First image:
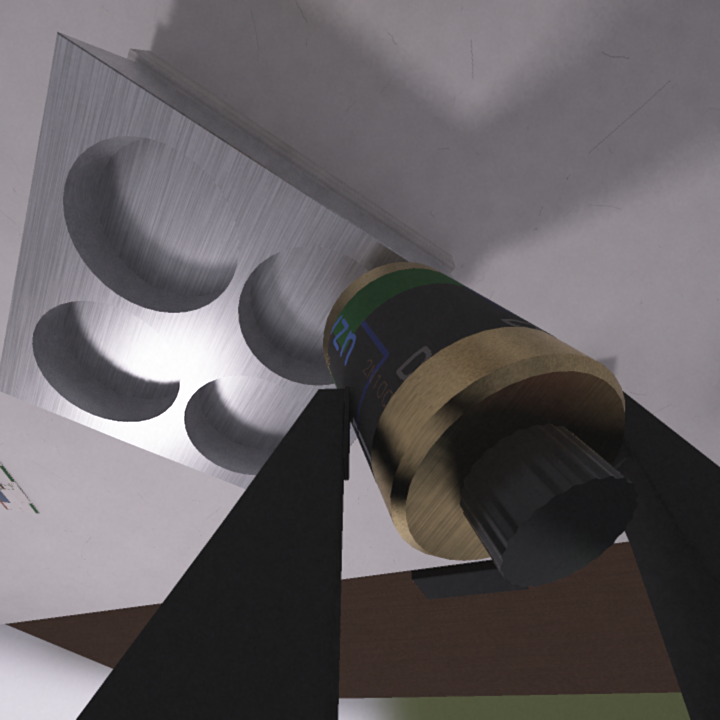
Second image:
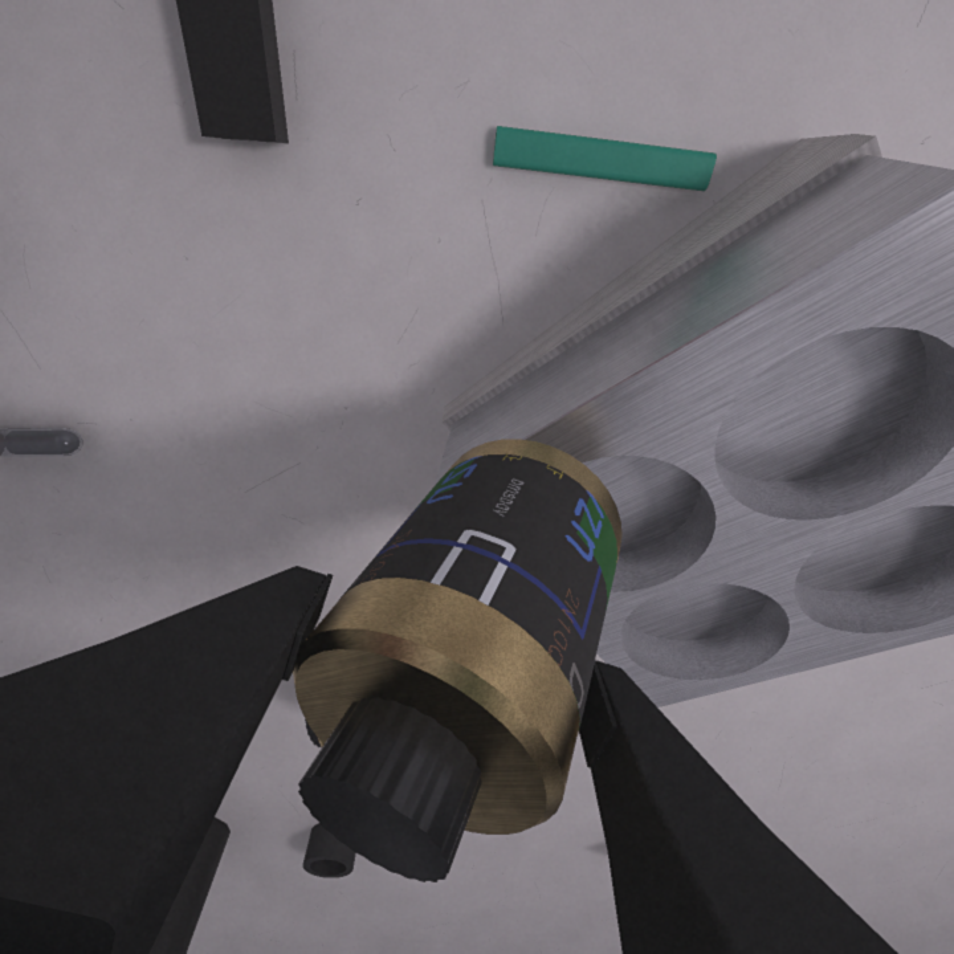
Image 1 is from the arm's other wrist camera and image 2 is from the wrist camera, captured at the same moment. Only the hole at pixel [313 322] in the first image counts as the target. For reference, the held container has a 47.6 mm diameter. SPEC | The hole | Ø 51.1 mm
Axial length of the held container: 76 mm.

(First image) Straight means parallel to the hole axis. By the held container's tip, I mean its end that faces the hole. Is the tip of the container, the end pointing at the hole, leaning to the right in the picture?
No

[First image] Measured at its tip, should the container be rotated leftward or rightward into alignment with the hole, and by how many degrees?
Rightward, 16°

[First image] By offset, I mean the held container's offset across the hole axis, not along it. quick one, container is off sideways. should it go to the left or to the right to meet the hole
to the left

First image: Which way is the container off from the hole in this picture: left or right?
right

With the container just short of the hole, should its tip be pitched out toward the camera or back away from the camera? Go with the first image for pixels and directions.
Out toward the camera

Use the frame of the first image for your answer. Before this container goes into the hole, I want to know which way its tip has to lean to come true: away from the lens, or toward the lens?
Toward the lens
